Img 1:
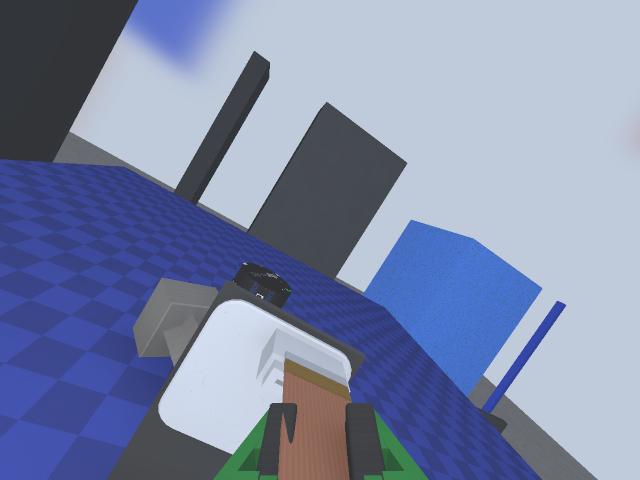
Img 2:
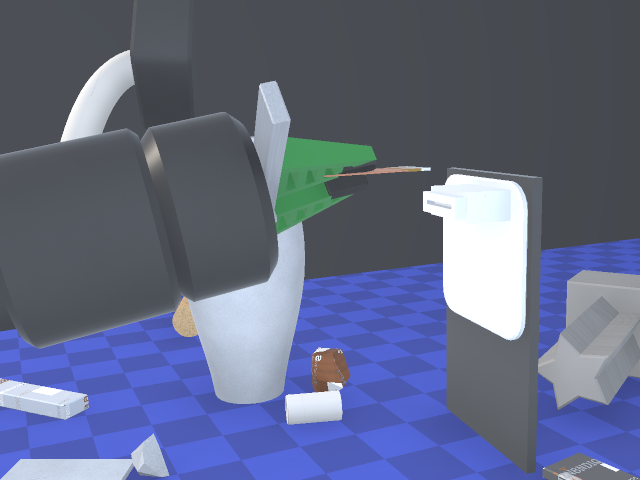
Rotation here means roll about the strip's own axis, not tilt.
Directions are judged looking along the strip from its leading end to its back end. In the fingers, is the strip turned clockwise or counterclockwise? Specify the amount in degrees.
Counterclockwise, 31°

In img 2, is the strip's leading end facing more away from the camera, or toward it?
Away

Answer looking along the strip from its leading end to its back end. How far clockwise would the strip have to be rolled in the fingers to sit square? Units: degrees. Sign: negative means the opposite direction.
+31

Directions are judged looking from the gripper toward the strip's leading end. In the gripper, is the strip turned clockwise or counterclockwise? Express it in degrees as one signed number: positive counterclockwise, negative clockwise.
-31

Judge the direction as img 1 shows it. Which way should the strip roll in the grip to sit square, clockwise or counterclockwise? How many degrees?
Counterclockwise, 31°
